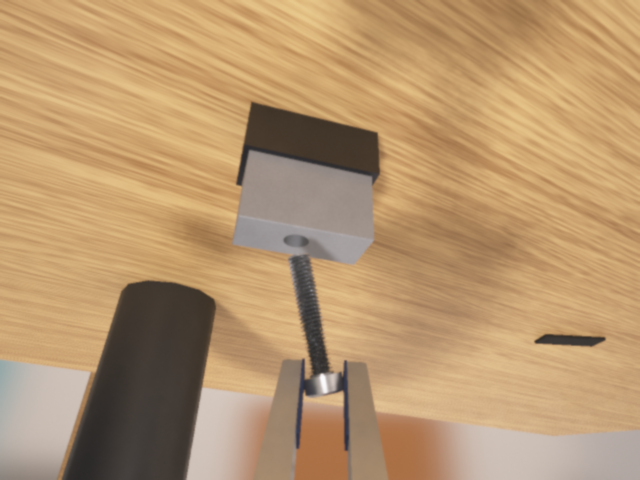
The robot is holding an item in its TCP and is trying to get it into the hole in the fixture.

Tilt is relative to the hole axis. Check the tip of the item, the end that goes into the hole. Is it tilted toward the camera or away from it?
Toward the camera
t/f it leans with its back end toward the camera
false
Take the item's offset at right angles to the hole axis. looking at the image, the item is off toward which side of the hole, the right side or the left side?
the right side
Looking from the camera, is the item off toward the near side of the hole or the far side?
Near side
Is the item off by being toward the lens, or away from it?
Toward the lens, 5.4 mm.
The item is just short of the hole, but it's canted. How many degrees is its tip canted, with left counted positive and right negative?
+15°
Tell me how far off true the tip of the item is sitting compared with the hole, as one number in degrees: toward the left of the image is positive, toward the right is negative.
15°
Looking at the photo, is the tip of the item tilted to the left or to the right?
To the left.
